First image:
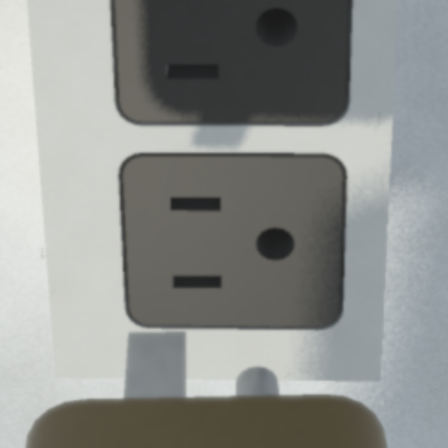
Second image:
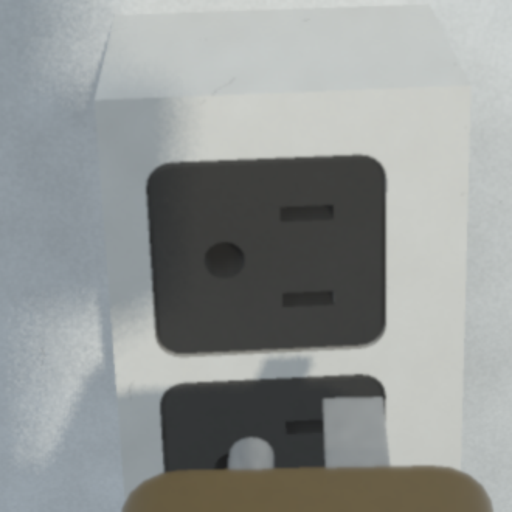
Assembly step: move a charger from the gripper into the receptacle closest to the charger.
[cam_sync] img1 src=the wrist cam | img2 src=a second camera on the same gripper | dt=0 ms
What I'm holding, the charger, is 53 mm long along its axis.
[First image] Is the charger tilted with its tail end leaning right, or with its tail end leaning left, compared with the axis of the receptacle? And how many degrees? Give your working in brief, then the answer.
Leading end at (204, 382)
10 mm back along its center line: (205, 441)
If it were straight, that would be at (200, 443)
The difference has a component of 4.7 px right
At about 9.5 px/mm, that's 4.7 / 9.5 = 0.5 mm
Its tail end leans asin(0.5 / 10) = 3° that way, so its leading end points left
So: 3° right

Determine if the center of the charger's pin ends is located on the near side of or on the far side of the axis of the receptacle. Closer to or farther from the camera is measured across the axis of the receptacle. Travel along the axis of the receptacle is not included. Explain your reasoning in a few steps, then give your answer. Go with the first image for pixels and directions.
The first image: leading end at (204, 382), receptacle at (233, 243)
The second image: leading end at (305, 452), receptacle at (269, 258)
Let g be the gap along the axis, d the offset away from the first image's camera, and s the offset to the right in the first image
s ≈ -2.8 mm
In the first image it looks 15.5 mm out along the axis: 0.54 g + 0.84 d + 0.01 s = 15.5
In the second image it looks 21.1 mm out along the axis: 0.47 g - 0.88 d - 0.08 s = 21.1
Solving: g = 35.9 mm, d = -4.6 mm
So: Near side
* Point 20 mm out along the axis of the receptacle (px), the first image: (230, 331)
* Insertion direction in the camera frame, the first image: [0.04, -0.39, 0.92]
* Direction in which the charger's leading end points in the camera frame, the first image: [-0.01, -0.37, 0.93]
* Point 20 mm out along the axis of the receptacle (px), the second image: (275, 337)
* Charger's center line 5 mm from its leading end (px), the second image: (306, 481)
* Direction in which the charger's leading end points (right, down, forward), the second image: [-0.01, -0.37, 0.93]
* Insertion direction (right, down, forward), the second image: [-0.06, -0.34, 0.94]
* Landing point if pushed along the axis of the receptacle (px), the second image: (288, 289)
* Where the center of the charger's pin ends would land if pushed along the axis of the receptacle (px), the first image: (214, 214)

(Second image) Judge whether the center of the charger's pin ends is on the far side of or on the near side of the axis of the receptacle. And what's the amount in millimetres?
4.9 mm to the far side

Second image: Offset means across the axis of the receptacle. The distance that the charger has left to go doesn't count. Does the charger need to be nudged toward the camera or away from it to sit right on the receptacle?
Toward it
